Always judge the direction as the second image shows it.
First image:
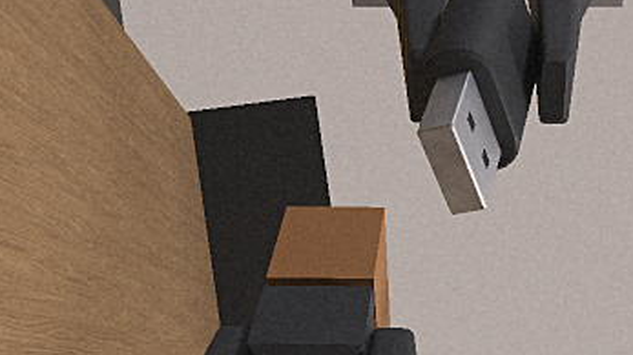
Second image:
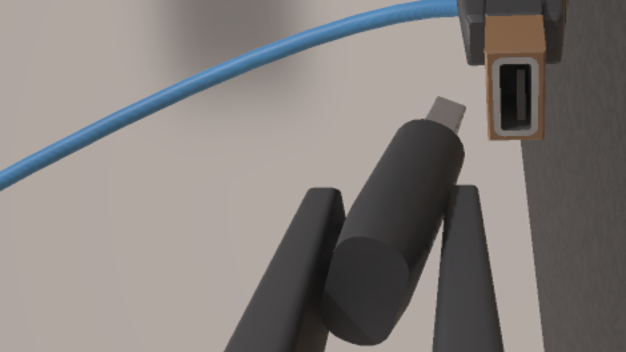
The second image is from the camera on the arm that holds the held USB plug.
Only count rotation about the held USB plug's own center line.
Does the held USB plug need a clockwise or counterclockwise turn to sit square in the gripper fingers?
counterclockwise
